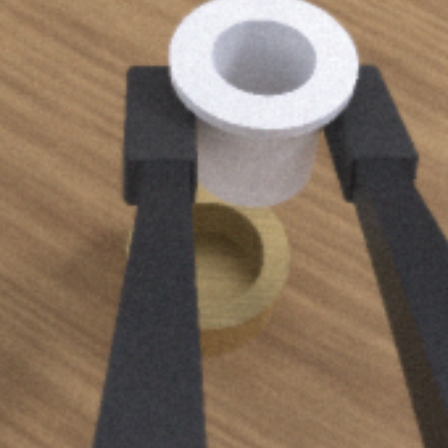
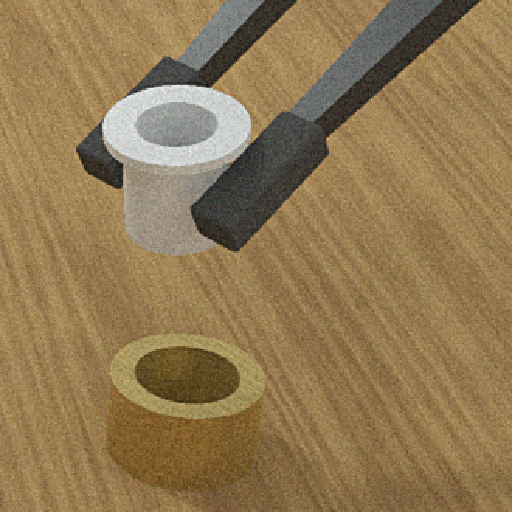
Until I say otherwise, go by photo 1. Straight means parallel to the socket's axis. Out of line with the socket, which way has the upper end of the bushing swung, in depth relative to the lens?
Away from the lens
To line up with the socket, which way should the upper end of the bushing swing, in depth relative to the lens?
Toward the lens
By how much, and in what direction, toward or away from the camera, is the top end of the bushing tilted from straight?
8° away from the camera
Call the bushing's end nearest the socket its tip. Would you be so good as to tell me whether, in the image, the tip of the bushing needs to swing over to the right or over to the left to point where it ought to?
It needs to swing 4° over to the left.
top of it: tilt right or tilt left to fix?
right
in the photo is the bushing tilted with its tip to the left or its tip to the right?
right
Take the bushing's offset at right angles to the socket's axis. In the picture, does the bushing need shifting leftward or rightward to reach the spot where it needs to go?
It needs shifting leftward.
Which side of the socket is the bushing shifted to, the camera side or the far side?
The far side, 2.8 mm.
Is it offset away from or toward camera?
Away
